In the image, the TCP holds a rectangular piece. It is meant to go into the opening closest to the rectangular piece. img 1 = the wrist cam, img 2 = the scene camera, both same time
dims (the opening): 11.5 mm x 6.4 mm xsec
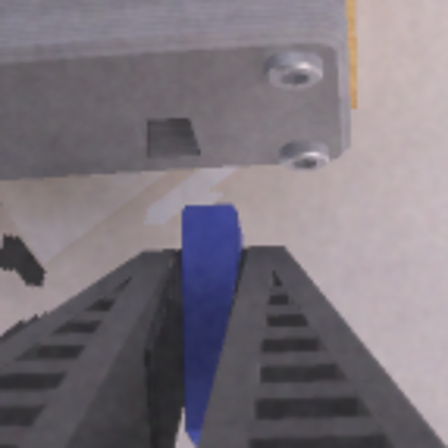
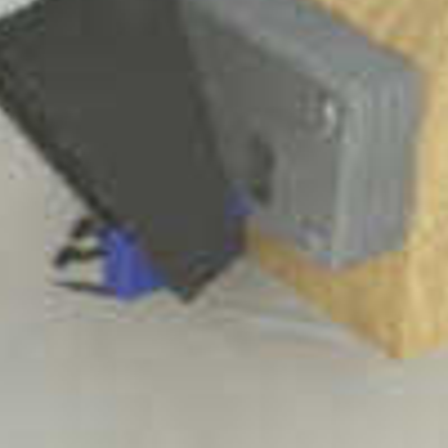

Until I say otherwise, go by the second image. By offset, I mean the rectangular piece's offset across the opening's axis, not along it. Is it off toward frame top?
No
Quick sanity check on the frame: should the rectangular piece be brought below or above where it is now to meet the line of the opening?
Above
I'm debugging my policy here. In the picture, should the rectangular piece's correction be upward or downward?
Upward
